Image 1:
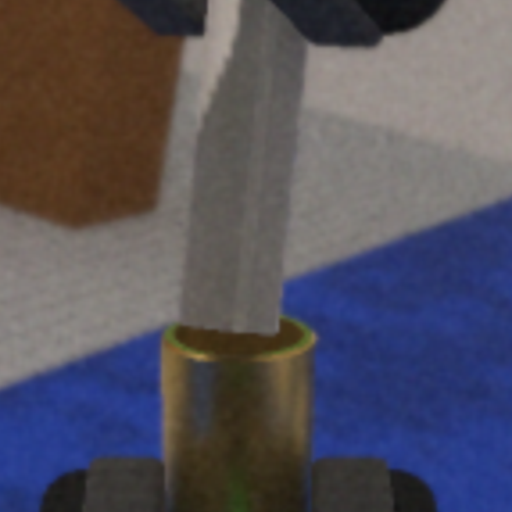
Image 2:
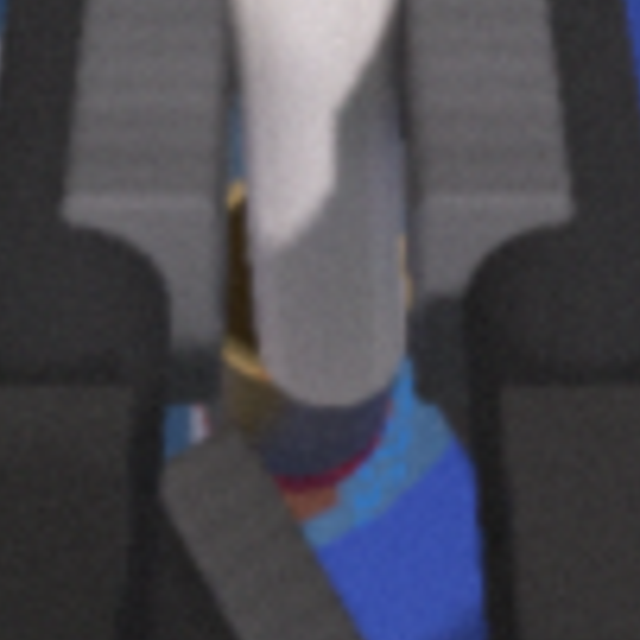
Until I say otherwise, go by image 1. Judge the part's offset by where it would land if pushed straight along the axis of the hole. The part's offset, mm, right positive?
-1.1 mm
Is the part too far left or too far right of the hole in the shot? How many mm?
Left, 1.1 mm
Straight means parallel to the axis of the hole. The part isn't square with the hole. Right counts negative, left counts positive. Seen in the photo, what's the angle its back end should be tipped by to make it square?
6°
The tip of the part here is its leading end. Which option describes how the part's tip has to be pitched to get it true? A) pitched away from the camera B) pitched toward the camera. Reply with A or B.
A
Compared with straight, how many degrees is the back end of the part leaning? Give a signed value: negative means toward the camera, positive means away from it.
+14°
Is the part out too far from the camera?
No
